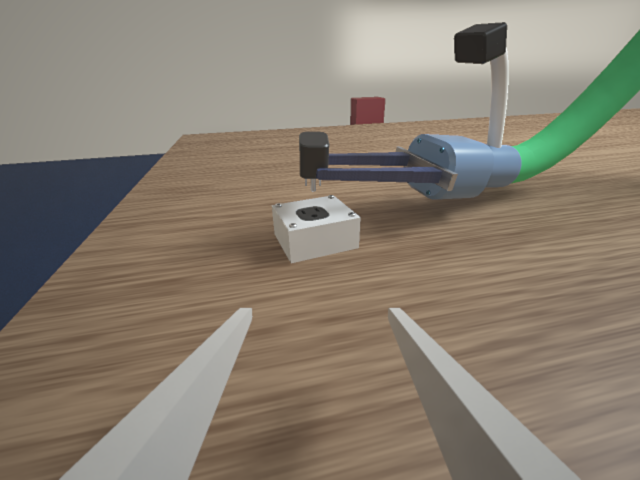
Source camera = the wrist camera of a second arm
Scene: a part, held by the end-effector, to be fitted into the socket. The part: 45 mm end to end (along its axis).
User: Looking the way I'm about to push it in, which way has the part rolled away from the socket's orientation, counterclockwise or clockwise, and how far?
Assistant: Clockwise, 18.3°.
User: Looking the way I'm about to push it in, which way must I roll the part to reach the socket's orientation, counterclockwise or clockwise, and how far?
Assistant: Counterclockwise, 18.3°.
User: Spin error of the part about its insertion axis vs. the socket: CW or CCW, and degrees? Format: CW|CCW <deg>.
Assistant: CW 18.3
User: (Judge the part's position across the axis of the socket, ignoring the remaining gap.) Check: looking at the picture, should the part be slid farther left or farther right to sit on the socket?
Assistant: Farther left
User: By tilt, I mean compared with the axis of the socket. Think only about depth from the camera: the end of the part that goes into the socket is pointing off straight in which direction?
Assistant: Away from the camera
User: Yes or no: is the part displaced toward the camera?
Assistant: No
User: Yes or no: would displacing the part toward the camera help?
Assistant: Yes
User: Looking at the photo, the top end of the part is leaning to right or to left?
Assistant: right
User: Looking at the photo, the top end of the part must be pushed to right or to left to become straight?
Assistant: left
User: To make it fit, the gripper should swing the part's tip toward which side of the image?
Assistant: Right
